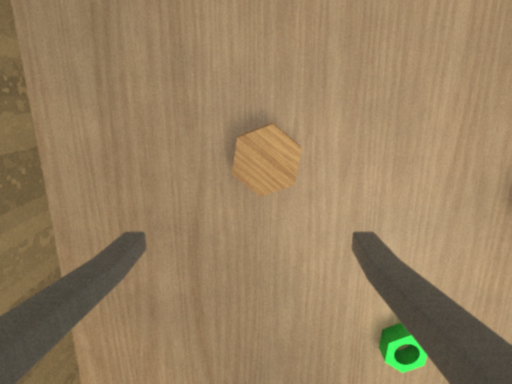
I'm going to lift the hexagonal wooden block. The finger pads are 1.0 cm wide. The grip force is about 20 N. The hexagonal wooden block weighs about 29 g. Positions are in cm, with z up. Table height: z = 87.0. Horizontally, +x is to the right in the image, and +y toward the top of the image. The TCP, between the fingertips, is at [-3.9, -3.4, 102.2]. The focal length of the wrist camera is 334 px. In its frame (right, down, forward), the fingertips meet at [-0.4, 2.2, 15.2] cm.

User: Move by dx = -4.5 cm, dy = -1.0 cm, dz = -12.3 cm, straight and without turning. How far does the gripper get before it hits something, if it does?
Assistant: All the way

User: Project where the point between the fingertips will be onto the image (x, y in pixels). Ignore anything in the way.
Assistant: [201, 188]
